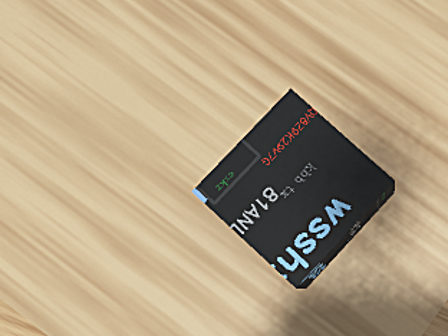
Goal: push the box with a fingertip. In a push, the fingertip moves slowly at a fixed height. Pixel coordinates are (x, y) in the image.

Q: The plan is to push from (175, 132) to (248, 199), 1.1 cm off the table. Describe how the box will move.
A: It slides, and turns counterclockwise by about 30° (seen from above).
